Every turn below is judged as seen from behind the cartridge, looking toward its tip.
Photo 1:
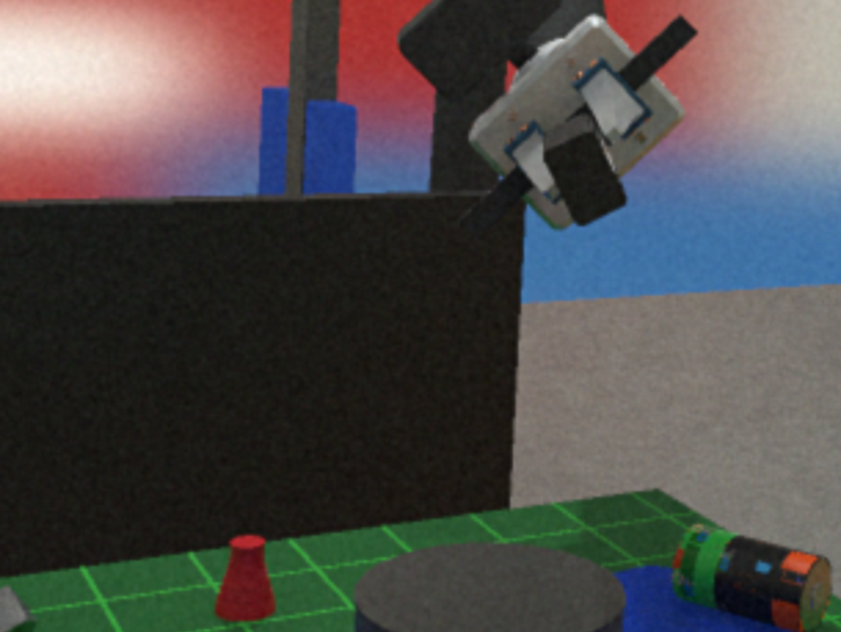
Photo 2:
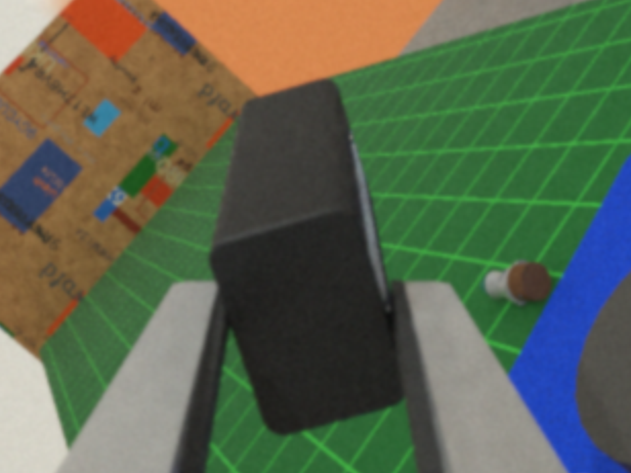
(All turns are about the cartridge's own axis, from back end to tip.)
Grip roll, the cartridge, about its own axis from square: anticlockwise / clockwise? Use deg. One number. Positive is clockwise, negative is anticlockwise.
-17
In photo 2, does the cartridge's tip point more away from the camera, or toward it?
Away
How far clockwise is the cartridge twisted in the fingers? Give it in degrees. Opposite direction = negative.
-17
